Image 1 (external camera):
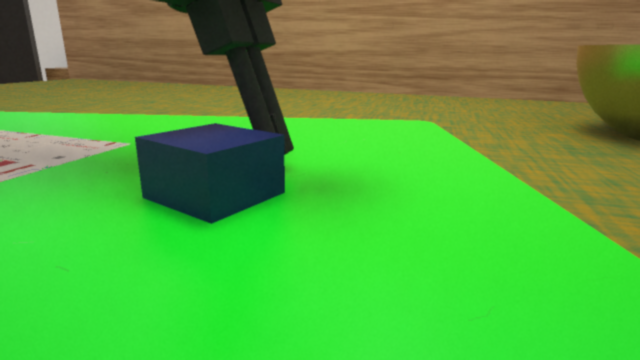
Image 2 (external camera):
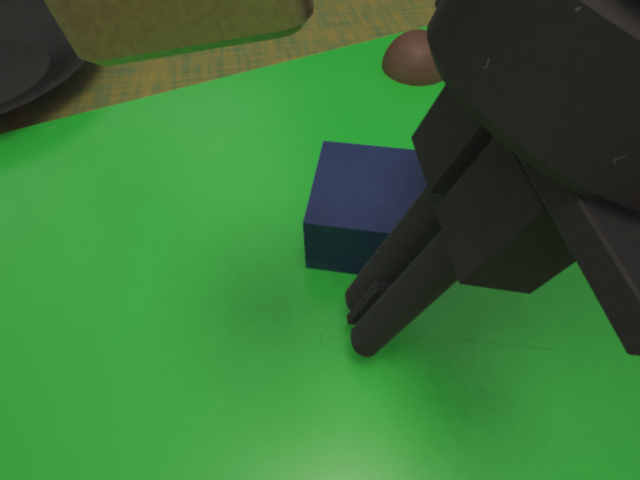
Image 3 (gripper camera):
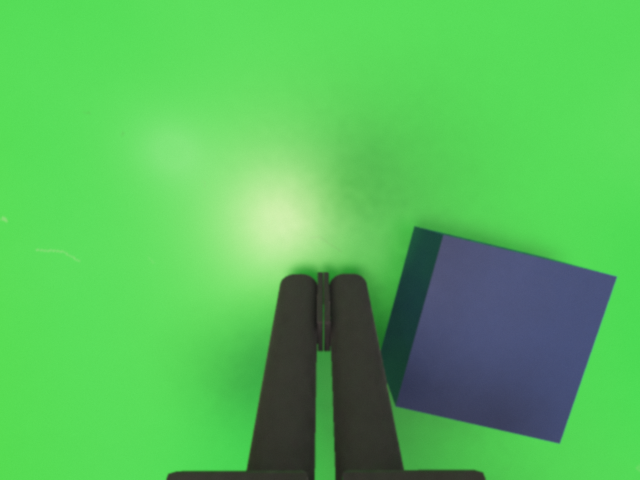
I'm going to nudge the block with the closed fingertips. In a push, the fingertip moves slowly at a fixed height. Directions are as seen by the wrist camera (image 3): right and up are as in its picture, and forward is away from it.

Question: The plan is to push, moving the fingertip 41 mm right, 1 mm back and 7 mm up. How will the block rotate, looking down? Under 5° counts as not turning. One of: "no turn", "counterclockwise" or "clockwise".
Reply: clockwise
